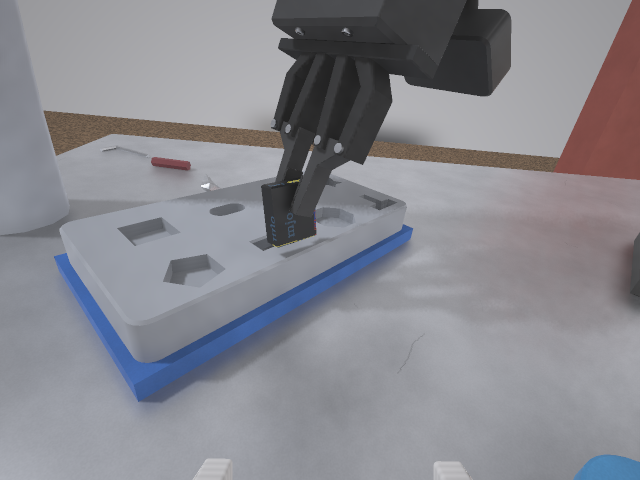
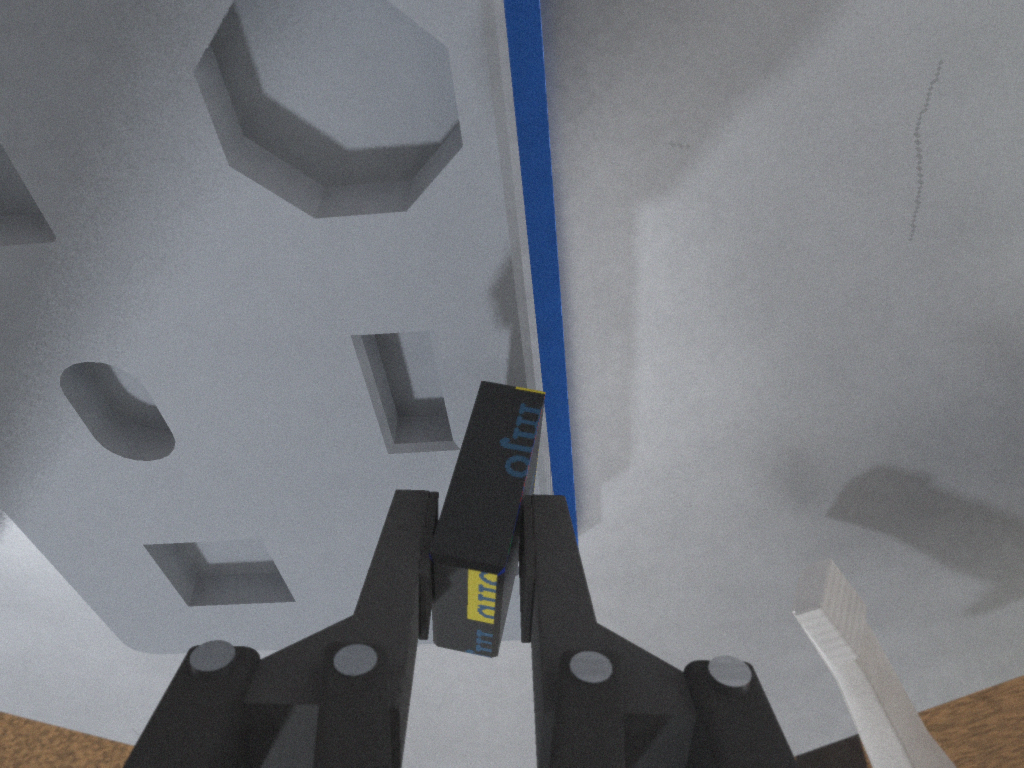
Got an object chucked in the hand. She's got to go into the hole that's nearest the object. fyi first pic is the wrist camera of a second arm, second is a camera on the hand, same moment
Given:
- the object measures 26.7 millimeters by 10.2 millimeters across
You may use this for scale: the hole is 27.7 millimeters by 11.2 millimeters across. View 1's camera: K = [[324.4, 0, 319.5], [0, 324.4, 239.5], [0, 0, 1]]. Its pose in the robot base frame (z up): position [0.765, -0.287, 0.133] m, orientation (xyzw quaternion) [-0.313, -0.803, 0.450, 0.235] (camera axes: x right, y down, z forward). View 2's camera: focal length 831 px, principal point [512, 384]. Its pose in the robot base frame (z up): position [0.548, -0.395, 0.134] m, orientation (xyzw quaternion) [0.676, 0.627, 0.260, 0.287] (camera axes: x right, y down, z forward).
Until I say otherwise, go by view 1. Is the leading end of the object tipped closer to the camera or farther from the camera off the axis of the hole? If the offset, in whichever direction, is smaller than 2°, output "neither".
closer
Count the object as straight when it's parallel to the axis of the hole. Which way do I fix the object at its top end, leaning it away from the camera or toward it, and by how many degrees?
Toward the camera, 8°
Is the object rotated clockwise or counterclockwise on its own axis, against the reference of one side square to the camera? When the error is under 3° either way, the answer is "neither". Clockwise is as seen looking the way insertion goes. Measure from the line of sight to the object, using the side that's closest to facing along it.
counterclockwise
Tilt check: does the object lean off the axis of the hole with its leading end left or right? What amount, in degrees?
right, 7°
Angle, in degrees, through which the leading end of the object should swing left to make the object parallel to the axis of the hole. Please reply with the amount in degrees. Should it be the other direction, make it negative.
7
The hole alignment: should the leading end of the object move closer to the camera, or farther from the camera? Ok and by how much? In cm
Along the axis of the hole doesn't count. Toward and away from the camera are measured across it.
farther, 1.47 cm
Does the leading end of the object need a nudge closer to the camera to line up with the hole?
no
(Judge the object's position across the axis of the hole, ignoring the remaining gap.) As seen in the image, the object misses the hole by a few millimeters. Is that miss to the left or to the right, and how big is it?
To the right, 9.9 mm
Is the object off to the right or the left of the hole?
It's off to the right.
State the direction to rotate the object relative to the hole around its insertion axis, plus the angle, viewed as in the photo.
counterclockwise, 8°
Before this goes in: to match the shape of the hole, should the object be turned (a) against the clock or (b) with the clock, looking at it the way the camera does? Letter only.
a
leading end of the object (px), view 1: [292, 239]
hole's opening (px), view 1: [275, 238]
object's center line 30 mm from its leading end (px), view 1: [288, 187]
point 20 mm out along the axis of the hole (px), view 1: [276, 208]
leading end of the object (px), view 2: [510, 435]
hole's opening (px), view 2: [409, 396]
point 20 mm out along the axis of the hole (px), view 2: [397, 488]
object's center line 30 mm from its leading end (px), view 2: [469, 593]
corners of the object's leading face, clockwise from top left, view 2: [488, 381], [540, 390], [530, 484], [484, 475]
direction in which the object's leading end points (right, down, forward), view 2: [0.19, -0.72, 0.67]
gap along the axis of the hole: 0.80 cm
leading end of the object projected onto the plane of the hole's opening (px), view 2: [510, 401]
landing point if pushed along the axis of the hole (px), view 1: [291, 251]
